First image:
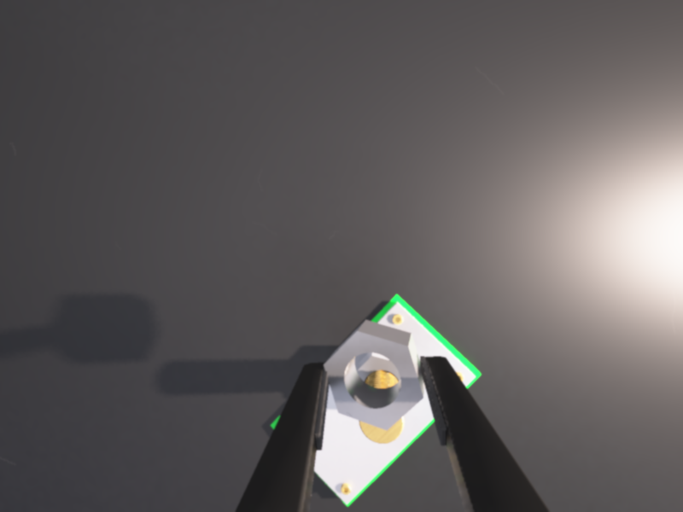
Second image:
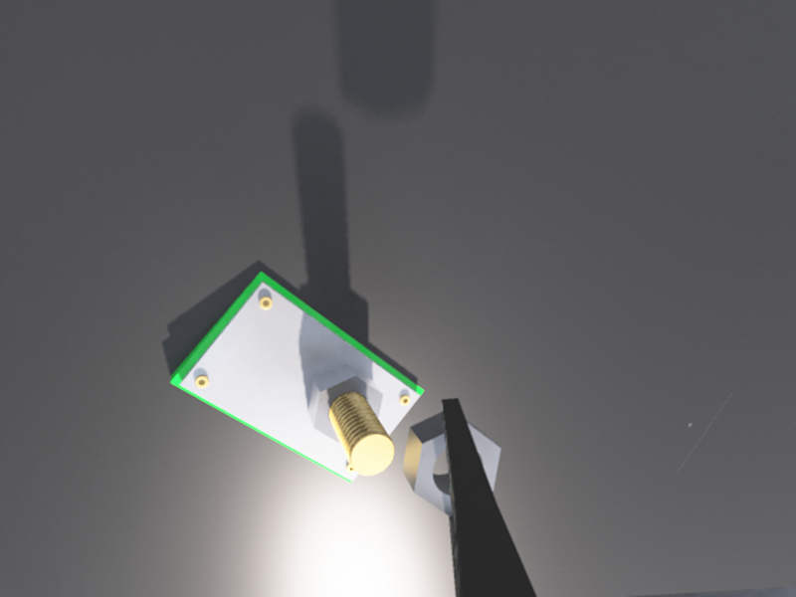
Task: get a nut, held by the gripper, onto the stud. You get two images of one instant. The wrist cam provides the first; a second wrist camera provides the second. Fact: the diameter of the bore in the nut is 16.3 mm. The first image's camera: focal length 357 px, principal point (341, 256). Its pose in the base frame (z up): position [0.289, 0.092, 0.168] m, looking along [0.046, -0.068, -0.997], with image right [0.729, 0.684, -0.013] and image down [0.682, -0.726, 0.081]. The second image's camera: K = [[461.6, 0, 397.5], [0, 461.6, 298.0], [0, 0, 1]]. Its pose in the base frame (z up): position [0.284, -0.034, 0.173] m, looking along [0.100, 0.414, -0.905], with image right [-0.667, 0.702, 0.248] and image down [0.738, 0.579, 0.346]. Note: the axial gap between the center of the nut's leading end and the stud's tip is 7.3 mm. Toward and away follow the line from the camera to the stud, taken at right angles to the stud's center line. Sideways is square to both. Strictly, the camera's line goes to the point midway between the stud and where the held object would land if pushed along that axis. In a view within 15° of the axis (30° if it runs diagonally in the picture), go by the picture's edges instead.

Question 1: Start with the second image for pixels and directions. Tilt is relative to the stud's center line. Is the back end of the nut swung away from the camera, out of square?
No

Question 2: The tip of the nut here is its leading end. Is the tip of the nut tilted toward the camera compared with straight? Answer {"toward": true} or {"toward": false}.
{"toward": false}

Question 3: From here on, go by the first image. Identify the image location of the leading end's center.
(379, 363)

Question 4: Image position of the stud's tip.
(381, 421)

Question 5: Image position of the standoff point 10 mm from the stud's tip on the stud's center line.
(381, 435)

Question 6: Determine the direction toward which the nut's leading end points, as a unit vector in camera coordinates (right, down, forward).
[0.25, -0.07, 0.96]

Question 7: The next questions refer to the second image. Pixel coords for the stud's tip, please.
(372, 455)

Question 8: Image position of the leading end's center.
(442, 450)

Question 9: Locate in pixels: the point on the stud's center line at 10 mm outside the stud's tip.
(382, 472)

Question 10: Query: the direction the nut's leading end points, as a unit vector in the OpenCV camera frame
[-0.25, -0.11, 0.96]

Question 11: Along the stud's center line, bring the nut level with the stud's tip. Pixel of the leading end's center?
(433, 439)

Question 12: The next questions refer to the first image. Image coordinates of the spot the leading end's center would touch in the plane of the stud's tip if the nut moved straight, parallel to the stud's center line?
(379, 357)

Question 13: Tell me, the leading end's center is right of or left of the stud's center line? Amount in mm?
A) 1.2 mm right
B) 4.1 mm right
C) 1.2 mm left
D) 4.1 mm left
C
